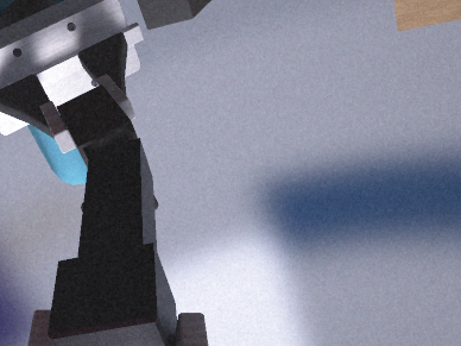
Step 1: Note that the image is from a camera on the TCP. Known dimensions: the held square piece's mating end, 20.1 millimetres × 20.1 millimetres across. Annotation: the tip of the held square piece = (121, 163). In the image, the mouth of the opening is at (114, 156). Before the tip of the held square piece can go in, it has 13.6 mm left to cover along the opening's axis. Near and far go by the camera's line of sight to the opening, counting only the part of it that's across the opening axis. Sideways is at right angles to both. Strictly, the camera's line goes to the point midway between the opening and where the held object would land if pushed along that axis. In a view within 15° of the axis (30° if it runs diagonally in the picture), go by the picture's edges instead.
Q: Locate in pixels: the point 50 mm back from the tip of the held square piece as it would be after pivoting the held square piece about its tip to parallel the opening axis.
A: (174, 243)

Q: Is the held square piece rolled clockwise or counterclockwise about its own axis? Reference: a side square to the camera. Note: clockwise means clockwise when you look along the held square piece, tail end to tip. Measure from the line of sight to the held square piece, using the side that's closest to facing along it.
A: counterclockwise

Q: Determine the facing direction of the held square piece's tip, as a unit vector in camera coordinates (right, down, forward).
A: [-0.02, -0.62, 0.79]

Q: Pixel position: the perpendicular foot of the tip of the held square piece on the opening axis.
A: (125, 172)

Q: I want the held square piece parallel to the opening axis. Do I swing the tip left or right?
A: left

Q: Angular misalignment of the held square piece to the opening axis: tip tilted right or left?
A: right

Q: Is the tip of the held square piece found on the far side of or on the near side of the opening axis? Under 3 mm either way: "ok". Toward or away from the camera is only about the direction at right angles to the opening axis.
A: near side

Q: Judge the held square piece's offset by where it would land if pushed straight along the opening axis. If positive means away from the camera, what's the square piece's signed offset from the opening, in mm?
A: -5 mm

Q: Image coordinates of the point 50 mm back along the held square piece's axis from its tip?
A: (119, 262)

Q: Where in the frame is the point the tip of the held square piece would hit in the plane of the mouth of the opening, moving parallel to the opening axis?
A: (111, 147)

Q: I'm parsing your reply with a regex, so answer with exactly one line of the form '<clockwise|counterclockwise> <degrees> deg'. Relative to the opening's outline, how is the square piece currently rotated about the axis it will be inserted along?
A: clockwise 3 deg

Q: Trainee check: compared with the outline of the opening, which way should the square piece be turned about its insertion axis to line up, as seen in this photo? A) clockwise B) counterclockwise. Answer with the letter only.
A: B
